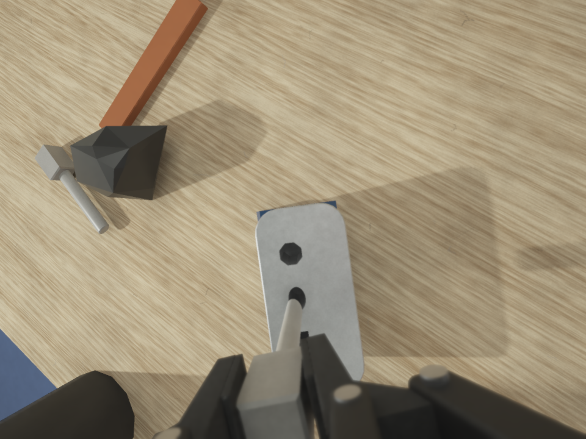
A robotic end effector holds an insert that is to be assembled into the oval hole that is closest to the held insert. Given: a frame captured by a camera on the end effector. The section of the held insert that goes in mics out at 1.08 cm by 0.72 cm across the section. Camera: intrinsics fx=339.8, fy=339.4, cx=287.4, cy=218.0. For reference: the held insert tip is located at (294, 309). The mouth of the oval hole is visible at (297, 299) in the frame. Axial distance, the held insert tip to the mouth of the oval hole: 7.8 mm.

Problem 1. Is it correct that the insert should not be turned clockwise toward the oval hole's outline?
No
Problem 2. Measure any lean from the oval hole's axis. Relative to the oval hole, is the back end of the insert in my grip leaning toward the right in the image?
No
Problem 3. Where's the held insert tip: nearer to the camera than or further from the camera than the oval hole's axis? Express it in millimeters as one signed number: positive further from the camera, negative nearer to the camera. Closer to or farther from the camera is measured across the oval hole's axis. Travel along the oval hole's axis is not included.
+3
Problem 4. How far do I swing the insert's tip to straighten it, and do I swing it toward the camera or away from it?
2°, away from the camera
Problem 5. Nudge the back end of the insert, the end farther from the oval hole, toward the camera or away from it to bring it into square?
Toward the camera
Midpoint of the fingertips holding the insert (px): (278, 377)
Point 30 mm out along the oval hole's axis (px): (296, 318)
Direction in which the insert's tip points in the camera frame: [0.07, -0.06, 1.00]
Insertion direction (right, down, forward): [0.04, -0.02, 1.00]
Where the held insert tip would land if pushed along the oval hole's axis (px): (294, 304)
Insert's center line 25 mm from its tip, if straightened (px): (293, 327)
